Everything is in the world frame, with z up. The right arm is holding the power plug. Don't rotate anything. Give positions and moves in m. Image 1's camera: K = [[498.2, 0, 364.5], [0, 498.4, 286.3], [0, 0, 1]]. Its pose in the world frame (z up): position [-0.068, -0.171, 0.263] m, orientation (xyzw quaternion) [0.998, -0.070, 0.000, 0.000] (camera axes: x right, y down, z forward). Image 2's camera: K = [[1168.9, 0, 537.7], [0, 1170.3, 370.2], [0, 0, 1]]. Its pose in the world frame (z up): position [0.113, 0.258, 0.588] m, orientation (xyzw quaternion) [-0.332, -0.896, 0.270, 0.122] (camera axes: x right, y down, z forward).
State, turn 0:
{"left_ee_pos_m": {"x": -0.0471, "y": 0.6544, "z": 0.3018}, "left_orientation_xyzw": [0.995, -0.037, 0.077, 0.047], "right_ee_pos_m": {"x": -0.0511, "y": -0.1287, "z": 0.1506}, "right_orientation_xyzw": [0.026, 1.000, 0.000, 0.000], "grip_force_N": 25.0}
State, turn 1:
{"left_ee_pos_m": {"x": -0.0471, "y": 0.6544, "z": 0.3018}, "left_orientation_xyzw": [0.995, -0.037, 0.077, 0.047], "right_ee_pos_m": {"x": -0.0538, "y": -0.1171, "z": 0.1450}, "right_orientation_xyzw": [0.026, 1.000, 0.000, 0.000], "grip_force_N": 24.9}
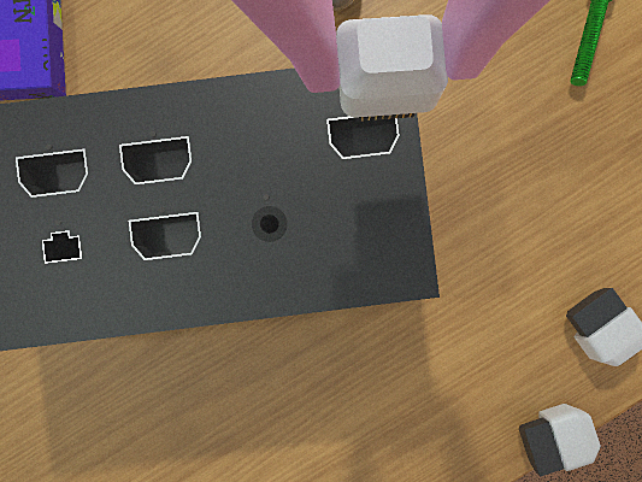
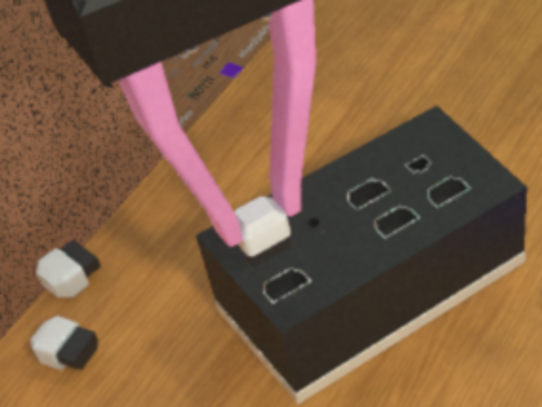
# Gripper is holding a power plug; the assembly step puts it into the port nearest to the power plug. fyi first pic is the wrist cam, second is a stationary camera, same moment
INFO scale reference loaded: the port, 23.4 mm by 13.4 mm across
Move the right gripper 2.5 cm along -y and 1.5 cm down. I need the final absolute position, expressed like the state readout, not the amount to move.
{"x": -0.0538, "y": -0.1421, "z": 0.1300}
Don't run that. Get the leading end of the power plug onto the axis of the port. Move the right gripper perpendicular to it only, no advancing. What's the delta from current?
{"x": -0.0058, "y": -0.0001, "z": 0.0000}
